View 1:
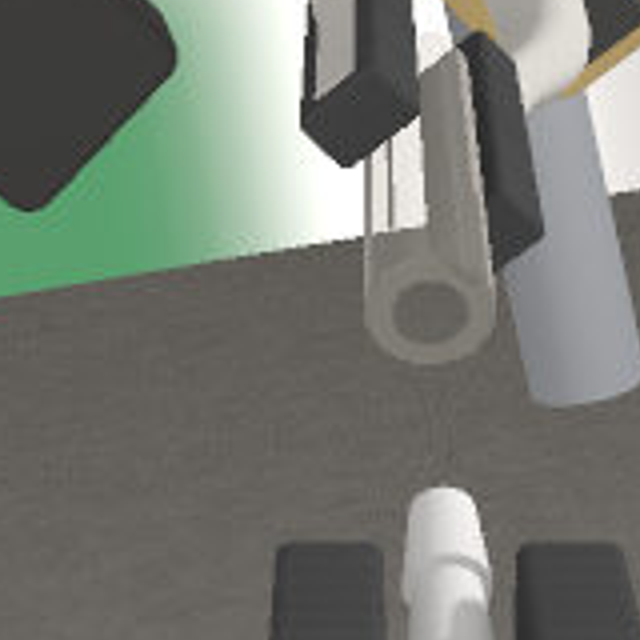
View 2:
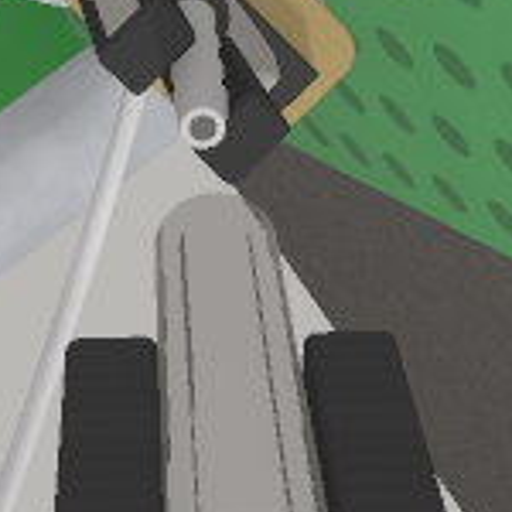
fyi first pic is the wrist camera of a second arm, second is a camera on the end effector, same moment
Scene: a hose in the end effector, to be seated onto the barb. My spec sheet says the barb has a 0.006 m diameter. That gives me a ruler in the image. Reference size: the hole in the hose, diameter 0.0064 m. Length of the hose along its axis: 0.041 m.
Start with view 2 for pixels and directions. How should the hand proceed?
It's lined up and straight, so push it straight on.
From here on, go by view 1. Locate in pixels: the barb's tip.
(442, 512)
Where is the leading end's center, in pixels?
(430, 313)
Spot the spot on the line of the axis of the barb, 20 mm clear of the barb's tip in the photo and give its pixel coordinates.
(431, 338)
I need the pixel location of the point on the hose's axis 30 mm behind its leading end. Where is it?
(419, 130)
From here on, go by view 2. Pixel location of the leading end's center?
(215, 245)
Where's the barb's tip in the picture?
(203, 128)
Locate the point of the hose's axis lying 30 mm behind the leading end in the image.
(240, 471)
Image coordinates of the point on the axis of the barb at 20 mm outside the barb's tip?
(213, 226)
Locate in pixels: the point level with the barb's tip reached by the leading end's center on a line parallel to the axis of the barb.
(203, 128)
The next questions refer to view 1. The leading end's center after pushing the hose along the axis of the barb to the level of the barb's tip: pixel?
(442, 512)
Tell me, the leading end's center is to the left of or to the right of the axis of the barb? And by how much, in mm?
0 mm
